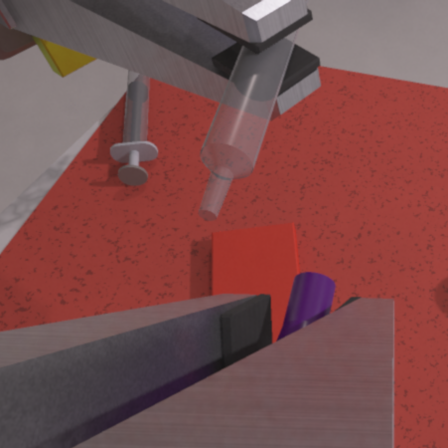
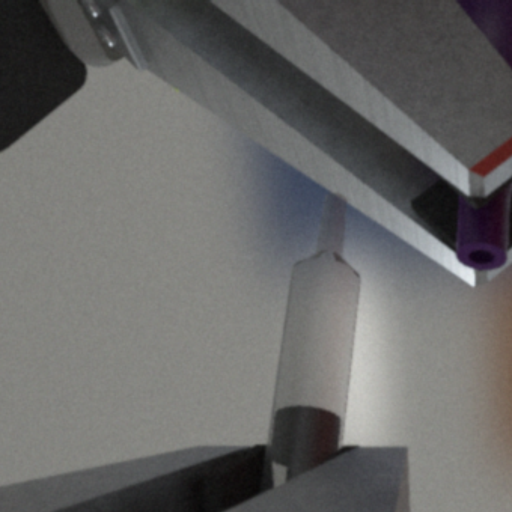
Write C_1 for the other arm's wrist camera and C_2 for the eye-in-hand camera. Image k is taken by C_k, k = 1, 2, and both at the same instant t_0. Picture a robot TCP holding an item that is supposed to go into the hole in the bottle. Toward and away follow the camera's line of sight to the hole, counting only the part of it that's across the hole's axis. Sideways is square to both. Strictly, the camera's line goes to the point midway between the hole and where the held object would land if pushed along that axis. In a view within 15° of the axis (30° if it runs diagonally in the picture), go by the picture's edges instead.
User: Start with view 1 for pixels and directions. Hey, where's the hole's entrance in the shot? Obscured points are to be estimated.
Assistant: (314, 283)
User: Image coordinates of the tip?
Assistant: (207, 215)
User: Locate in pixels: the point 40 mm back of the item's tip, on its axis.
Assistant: (260, 69)
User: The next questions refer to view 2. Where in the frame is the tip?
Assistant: (336, 198)
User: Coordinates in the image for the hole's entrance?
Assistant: (481, 257)
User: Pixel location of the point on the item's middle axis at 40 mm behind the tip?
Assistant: (304, 452)
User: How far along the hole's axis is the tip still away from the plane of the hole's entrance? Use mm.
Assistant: 0 mm
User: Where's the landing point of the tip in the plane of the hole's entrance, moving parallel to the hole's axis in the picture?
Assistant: (336, 198)
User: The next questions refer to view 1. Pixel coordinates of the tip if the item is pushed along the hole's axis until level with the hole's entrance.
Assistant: (207, 216)
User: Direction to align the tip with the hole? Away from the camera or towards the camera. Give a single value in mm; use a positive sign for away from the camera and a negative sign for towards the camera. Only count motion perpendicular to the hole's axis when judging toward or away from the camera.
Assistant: 13
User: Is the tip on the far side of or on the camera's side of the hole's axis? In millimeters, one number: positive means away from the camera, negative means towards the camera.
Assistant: -13
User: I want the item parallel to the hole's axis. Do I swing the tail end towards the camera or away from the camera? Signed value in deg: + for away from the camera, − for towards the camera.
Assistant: 0.0
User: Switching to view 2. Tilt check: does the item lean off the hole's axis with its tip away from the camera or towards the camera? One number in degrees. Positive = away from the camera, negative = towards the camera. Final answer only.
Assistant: 0.0
